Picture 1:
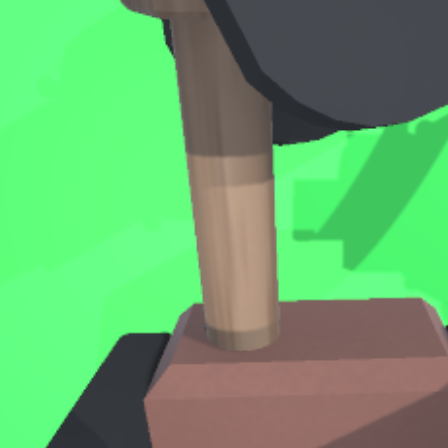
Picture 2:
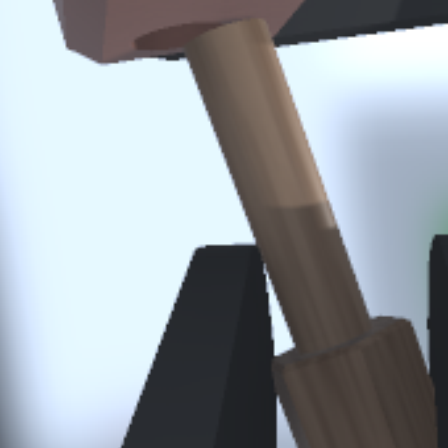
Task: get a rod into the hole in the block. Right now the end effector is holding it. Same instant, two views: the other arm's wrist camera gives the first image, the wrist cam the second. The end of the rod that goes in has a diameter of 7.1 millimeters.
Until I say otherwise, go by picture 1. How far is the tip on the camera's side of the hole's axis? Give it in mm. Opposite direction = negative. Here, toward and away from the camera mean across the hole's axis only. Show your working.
Picture 1: tip at [243, 332], hole at [242, 323]
Picture 2: tip at [224, 35], hole at [179, 36]
Let g be the gap along the axis, d the offset away from picture 1's camera, and s the offset to the right in picture 1
s ≈ 0.0 mm
In picture 1 it looks -0.9 mm out along the axis: 0.92 g + 0.38 d = -0.9
In picture 2 it looks 3.5 mm across the axis (right is positive): -1.0 d + 0.05 s = 3.5
Solving: g = 0.5 mm, d = -3.5 mm
So: 3.5

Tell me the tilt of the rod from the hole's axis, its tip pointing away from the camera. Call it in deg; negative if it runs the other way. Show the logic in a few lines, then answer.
Tip at [243, 332]
20 mm back along its center line: [226, 108]
If it were straight, that would be at [223, 104]
The difference has a component of 2.6 px toward the camera
At about 1.19 px/mm, that's 2.6 / 1.19 = 2.2 mm
Its tail end leans asin(2.2 / 20) = 6° that way, so its tip points away from the camera
So: 6

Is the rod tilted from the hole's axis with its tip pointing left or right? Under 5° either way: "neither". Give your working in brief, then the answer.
Tip at [243, 332]
20 mm back along its center line: [226, 108]
If it were straight, that would be at [223, 104]
The difference has a component of 2.7 px right
At about 12.66 px/mm, that's 2.7 / 12.66 = 0.2 mm
Its tail end leans asin(0.2 / 20) = 1° that way, so its tip points left
So: neither
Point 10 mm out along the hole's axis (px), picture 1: [233, 224]
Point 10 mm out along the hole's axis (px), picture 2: [212, 162]
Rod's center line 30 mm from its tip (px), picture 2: [348, 376]
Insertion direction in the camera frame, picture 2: [-0.22, -0.96, -0.20]
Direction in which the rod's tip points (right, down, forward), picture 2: [-0.33, -0.92, -0.21]
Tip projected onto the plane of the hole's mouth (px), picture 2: [223, 28]
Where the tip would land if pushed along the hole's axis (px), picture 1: [244, 337]

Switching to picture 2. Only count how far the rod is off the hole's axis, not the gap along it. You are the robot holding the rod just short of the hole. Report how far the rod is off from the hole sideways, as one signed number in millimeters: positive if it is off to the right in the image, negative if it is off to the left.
+3.5 mm
